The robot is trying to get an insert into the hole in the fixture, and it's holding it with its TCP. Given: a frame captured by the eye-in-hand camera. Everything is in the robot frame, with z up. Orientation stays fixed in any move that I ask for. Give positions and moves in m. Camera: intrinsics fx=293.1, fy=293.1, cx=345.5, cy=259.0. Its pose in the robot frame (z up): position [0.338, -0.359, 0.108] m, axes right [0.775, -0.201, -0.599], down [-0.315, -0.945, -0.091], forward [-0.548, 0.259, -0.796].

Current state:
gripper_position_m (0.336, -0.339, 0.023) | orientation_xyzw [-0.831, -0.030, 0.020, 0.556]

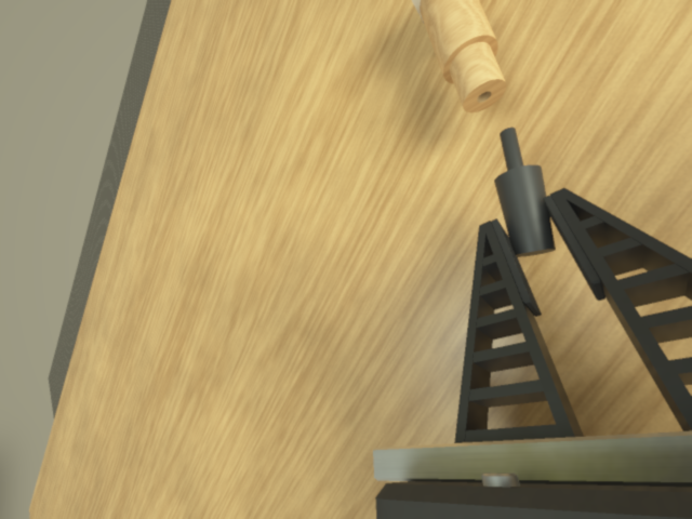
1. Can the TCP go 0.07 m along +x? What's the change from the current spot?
(0.070, 0.000, 0.000)
